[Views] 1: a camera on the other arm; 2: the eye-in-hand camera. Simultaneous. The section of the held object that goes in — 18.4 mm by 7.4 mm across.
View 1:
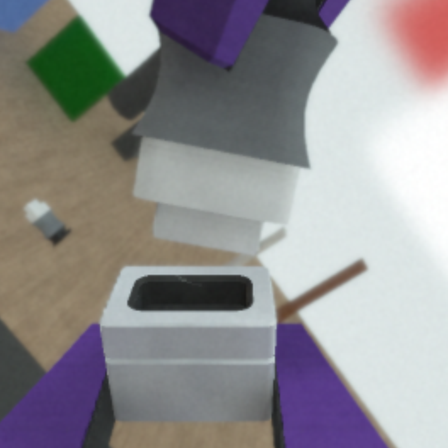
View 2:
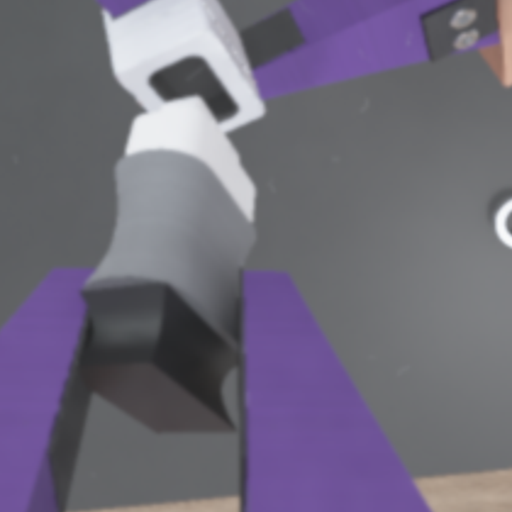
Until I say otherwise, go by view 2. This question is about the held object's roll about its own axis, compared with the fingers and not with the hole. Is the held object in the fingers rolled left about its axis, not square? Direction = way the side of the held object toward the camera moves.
Yes
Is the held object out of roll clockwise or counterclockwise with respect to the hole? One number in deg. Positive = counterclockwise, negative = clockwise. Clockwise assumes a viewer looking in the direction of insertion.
1
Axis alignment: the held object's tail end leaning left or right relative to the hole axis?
Left
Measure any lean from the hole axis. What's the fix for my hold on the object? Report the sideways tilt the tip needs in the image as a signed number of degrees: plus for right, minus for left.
-19°
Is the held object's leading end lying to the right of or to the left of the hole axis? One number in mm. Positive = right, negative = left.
-0.6
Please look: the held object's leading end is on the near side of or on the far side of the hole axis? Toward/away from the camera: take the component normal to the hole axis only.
Near side
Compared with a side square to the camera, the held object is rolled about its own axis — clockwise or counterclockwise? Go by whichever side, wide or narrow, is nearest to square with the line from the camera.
Counterclockwise
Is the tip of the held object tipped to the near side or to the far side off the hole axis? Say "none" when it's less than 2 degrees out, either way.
Far side
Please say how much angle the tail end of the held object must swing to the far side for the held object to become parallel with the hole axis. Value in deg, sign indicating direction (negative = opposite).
6
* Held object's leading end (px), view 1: (205, 242)
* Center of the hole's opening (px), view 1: (191, 291)
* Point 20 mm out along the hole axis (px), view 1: (187, 191)
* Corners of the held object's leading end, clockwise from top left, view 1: (158, 230), (251, 247), (255, 255), (153, 237)
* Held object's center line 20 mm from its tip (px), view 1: (226, 129)
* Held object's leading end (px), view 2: (202, 131)
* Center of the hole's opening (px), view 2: (196, 96)
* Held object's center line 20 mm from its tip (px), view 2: (185, 226)
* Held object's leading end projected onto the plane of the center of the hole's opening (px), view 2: (190, 88)
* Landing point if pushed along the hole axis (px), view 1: (206, 292)
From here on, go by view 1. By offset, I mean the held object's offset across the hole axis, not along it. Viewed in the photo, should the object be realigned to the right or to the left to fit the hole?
Left
